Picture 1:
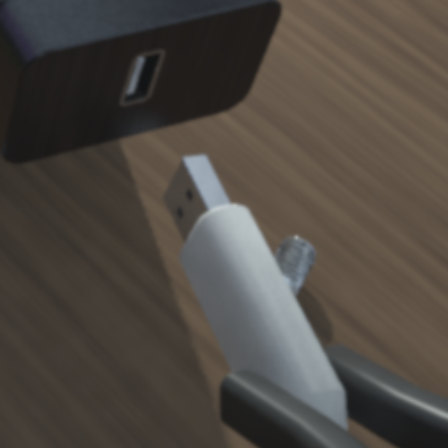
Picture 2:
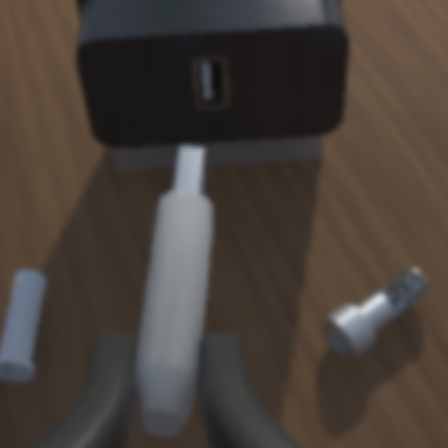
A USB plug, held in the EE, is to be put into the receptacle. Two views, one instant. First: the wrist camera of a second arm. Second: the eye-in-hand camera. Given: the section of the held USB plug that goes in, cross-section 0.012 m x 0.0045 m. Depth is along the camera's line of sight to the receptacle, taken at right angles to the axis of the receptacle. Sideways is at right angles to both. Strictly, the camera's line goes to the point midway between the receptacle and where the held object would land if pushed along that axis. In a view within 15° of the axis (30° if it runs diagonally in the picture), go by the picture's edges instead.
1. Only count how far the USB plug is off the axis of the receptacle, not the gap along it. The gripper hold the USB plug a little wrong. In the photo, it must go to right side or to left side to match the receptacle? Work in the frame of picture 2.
Right side

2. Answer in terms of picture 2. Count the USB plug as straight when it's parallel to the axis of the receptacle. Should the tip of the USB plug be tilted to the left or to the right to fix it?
The tip should be tilted to the left.

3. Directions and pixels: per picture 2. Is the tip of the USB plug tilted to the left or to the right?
The tip is tilted to the right.

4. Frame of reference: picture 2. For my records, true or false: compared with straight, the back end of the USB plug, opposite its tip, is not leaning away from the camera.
False

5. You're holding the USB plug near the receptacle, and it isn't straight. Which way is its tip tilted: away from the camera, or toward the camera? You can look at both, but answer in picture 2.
toward
